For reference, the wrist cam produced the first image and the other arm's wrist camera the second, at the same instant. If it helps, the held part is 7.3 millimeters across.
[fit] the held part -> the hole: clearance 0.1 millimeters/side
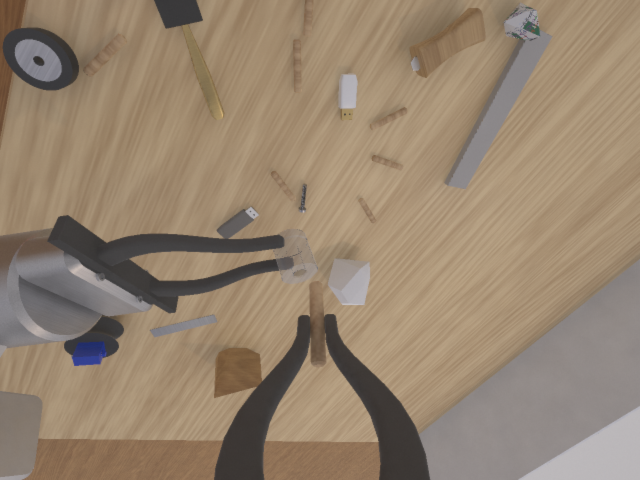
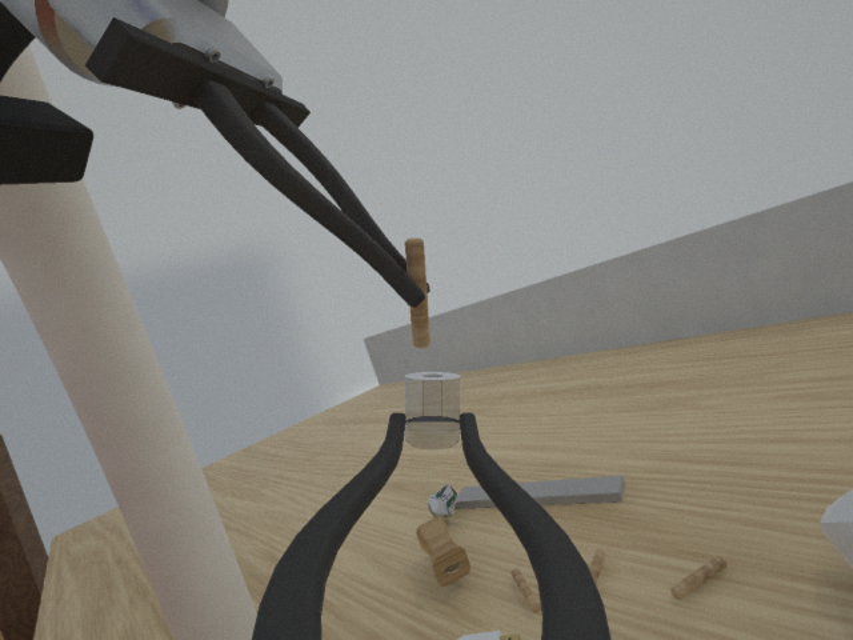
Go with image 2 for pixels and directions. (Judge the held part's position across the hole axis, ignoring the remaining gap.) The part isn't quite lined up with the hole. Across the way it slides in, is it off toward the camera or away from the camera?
away

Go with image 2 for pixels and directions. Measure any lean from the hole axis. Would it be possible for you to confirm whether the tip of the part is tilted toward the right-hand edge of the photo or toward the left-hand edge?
It is tilted toward the right-hand edge.

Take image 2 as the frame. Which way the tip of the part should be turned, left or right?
It should be turned to the left.

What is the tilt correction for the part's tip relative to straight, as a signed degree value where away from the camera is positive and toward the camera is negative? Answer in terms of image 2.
-16°
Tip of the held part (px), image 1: [315, 282]
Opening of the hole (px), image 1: [300, 273]
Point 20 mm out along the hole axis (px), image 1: [310, 305]
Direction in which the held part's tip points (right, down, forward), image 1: [-0.05, -0.81, 0.58]
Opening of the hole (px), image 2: [432, 375]
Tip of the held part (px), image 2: [421, 346]
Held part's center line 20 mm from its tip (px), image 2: [418, 298]
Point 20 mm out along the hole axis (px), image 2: [432, 324]
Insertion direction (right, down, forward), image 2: [0.00, 1.00, 0.01]
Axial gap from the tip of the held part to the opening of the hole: 11 mm
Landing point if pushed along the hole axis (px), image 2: [421, 373]
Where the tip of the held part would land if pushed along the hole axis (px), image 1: [309, 266]
